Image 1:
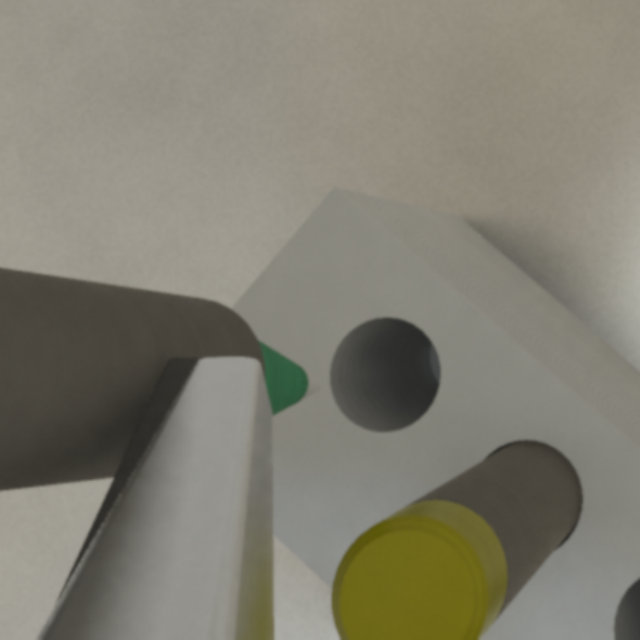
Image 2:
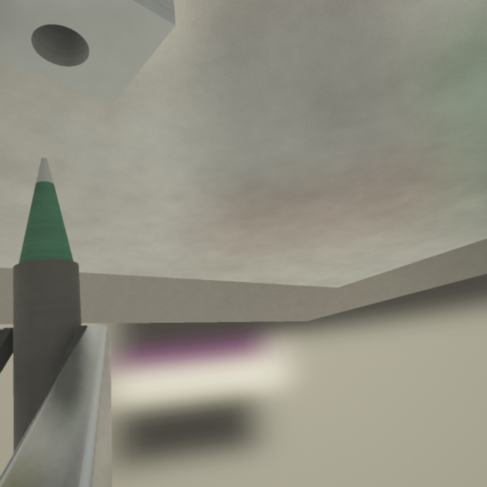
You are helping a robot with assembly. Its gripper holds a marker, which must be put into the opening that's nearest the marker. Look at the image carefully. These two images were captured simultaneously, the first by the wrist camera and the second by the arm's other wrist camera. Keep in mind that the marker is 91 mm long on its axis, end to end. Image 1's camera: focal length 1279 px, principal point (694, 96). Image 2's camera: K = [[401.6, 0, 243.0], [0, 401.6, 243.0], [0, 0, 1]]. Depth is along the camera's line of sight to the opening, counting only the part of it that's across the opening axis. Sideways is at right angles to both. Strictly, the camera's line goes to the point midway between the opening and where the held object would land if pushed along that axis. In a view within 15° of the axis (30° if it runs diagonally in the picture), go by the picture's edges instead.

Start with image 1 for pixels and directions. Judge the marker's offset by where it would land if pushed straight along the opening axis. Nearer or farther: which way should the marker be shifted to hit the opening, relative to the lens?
Farther
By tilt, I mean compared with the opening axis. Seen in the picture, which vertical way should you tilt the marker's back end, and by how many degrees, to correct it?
Down, 5°
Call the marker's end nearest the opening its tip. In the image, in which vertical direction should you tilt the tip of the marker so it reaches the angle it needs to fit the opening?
Up
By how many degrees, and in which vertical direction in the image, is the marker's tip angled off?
5° down
